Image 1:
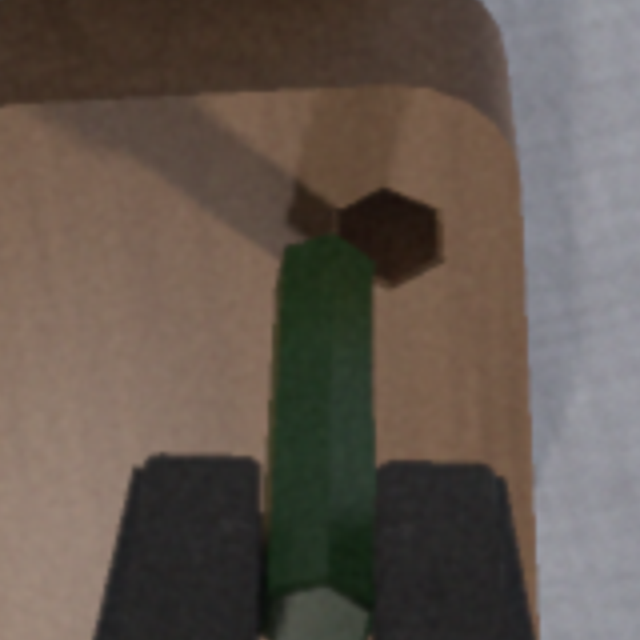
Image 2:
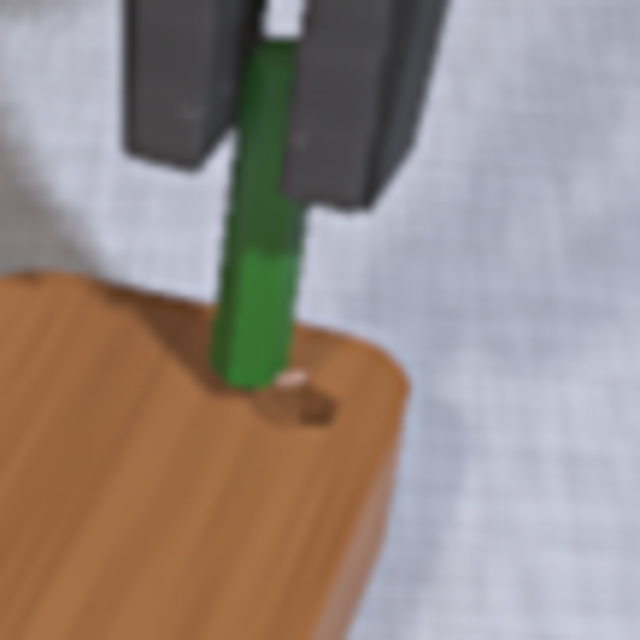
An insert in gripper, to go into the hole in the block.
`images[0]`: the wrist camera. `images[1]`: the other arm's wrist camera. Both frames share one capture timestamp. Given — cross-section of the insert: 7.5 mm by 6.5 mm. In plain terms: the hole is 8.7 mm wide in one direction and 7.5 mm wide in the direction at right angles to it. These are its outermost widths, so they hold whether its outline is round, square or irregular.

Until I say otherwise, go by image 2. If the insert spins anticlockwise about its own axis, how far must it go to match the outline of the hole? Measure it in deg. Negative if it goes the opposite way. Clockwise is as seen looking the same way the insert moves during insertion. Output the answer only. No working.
+15
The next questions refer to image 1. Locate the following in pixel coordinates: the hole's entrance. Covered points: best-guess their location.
[386, 238]
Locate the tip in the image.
[323, 269]
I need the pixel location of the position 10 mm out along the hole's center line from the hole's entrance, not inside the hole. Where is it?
[387, 330]
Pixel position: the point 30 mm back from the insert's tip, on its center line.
[316, 597]
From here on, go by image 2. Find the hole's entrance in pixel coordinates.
[293, 401]
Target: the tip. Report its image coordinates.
[247, 371]
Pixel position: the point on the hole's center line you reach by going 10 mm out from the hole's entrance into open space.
[306, 308]
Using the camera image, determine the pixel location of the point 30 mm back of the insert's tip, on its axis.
[284, 74]
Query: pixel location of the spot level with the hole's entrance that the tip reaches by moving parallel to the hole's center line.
[244, 393]
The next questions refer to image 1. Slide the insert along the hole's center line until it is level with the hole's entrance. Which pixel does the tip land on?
[324, 247]
